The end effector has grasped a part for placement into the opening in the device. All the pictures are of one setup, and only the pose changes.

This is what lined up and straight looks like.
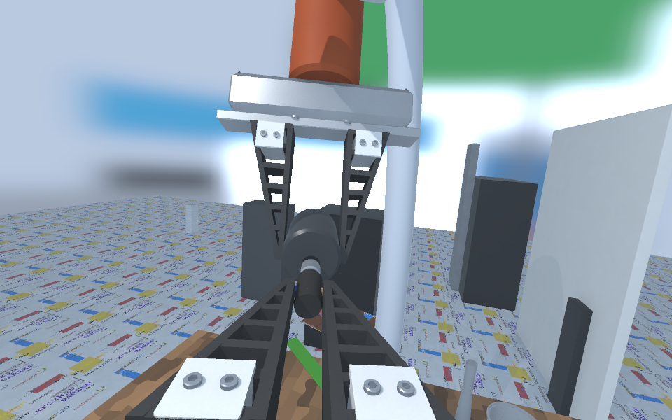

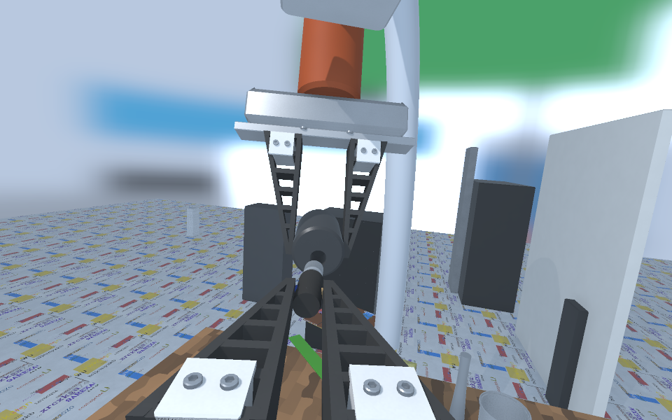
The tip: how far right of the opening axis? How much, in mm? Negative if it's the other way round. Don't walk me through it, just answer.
-2.2
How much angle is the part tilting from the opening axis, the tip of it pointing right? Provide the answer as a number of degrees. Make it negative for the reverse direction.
+4
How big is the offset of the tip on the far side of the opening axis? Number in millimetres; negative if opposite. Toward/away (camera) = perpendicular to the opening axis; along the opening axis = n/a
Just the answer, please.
-4.1
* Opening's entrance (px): [318, 258]

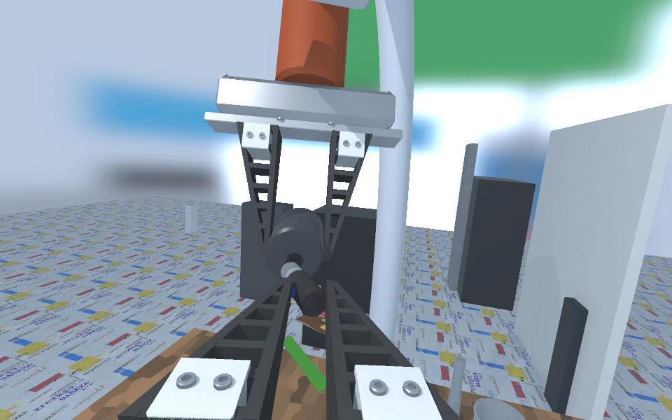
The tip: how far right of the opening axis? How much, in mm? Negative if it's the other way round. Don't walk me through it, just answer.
-2.1
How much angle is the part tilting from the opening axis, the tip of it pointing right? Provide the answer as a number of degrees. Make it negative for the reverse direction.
-19
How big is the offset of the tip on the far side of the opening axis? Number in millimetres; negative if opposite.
+0.8
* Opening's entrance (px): [294, 262]

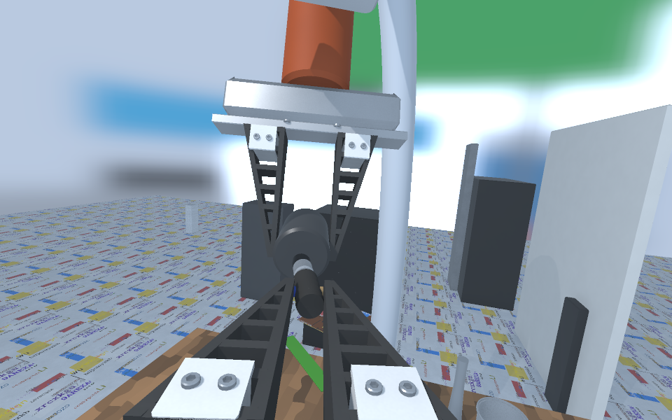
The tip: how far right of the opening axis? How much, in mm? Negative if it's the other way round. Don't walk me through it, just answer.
+0.9
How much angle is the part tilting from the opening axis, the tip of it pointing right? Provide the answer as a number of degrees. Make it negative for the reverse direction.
-8
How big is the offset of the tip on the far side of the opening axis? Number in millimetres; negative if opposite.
-2.3
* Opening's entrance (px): [301, 262]

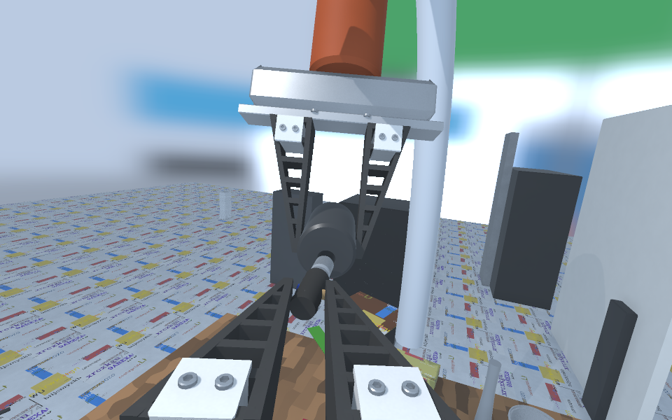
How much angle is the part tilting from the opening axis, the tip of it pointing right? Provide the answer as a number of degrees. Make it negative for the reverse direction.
+8
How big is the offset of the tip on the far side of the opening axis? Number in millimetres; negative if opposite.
-0.1
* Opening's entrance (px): [326, 259]

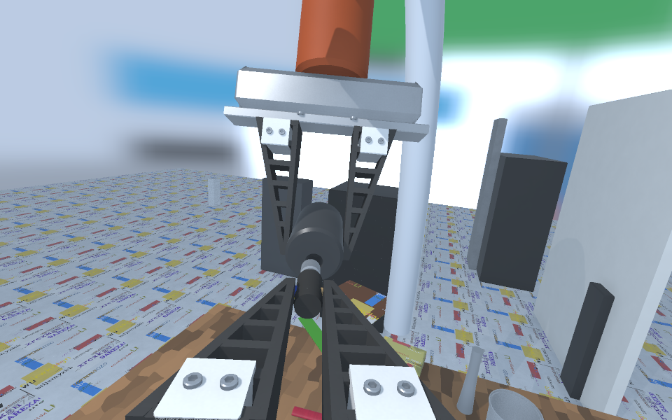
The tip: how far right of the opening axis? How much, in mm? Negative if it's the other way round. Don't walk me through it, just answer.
-1.3
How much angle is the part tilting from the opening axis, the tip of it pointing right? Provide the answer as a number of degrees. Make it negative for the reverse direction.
-3
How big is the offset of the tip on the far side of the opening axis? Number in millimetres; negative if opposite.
-1.0
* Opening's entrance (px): [313, 262]

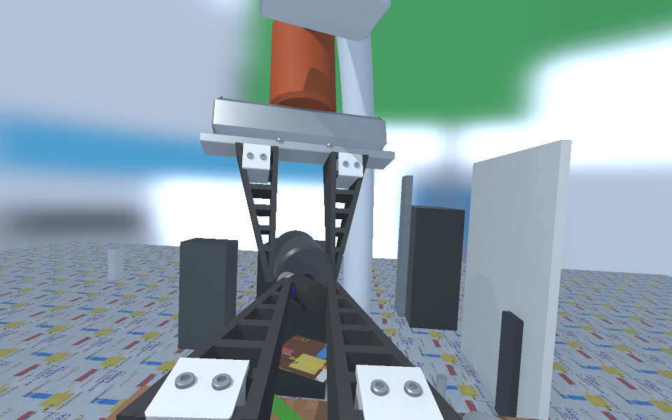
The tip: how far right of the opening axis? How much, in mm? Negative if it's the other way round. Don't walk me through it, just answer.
-10.7
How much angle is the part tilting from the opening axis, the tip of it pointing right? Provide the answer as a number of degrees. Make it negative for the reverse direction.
-15
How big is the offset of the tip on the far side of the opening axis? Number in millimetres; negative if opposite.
-6.7
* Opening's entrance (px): [306, 283]
